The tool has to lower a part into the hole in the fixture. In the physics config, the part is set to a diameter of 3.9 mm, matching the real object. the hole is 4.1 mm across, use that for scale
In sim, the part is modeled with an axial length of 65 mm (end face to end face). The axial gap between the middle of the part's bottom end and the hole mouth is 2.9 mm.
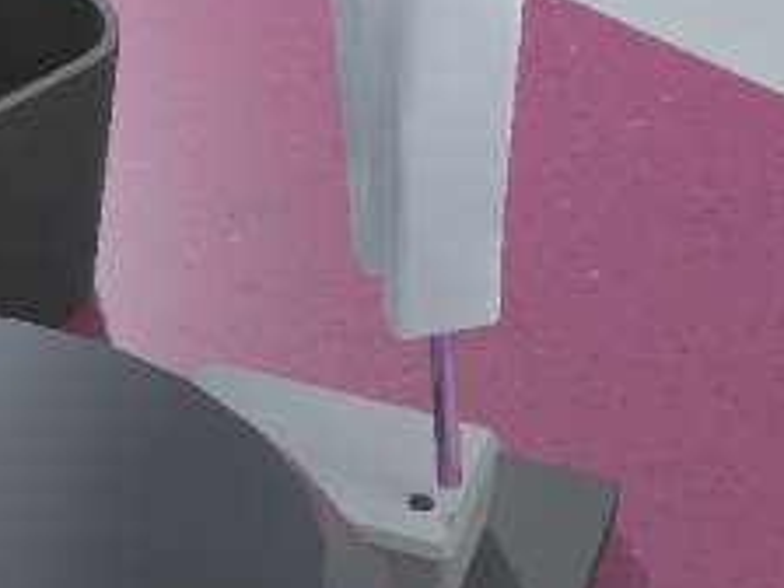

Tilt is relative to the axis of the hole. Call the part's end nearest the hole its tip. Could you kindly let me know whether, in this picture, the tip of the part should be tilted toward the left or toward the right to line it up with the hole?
The tip should be tilted toward the left.
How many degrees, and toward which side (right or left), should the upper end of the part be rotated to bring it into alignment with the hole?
11° to the right
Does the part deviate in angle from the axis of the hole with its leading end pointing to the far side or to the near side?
near side
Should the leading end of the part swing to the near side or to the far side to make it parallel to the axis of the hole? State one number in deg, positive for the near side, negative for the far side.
-15
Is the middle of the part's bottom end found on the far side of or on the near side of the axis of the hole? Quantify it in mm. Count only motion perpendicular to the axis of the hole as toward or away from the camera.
1.6 mm to the far side
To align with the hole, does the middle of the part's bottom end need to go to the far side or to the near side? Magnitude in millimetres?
1.6 mm to the near side
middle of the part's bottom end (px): (449, 485)
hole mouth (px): (420, 502)
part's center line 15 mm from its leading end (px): (445, 394)
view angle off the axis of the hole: 55 degrees
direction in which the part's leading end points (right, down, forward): [0.08, 0.95, 0.30]
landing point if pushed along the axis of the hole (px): (447, 500)
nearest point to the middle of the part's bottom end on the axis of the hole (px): (423, 487)
